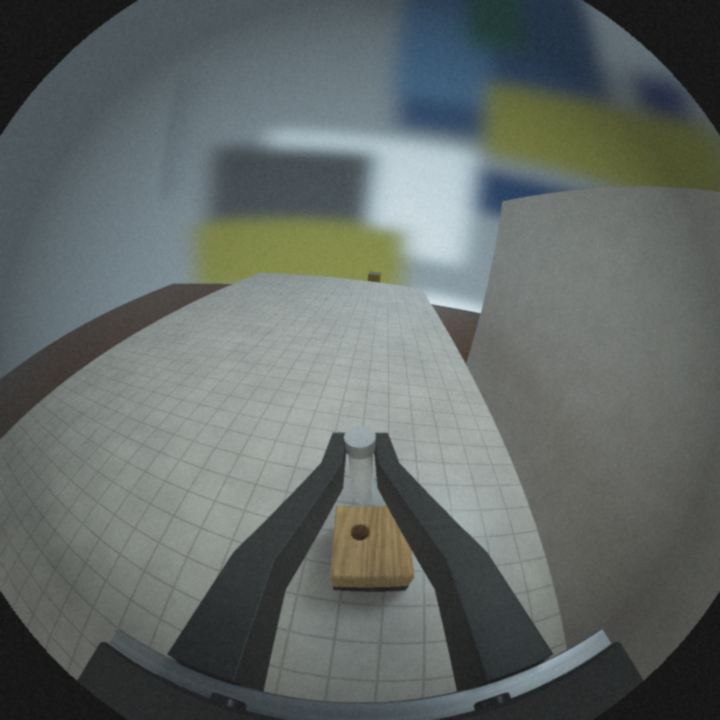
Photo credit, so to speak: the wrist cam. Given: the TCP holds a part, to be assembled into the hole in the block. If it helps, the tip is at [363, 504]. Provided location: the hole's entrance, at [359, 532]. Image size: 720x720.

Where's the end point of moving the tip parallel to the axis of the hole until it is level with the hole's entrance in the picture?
[362, 526]

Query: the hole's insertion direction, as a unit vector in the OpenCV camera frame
[0.00, 0.88, 0.48]

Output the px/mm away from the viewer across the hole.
1.2

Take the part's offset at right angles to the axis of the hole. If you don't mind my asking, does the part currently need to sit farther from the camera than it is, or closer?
closer

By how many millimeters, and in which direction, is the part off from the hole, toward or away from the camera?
4 mm away from the camera

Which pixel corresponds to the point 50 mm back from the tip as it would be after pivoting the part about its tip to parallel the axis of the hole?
[364, 452]

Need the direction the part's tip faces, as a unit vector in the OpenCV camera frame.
[0.03, 0.89, 0.46]

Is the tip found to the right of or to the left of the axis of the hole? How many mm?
right, 2 mm

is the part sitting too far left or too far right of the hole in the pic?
too far right

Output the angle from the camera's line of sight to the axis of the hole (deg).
25.0°

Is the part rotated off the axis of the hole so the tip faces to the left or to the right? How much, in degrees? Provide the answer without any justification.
right, 2.0°

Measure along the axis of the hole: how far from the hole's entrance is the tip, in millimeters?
34 mm

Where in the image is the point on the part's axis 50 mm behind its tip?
[360, 451]
